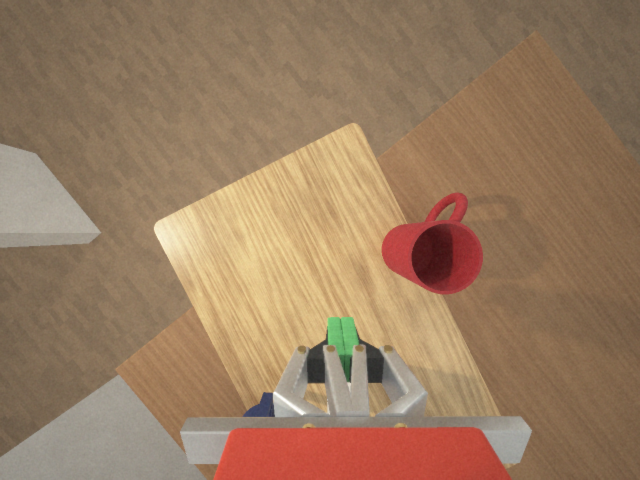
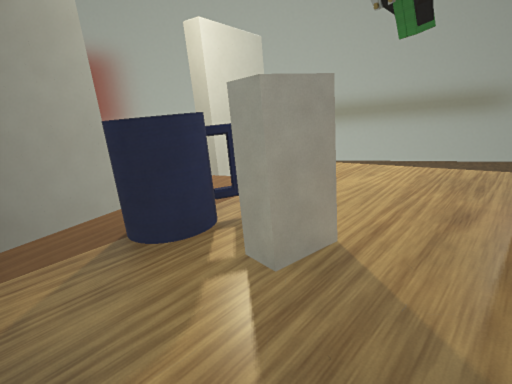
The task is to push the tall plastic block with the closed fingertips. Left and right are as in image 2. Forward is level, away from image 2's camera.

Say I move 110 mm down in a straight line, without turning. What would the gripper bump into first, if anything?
Nothing
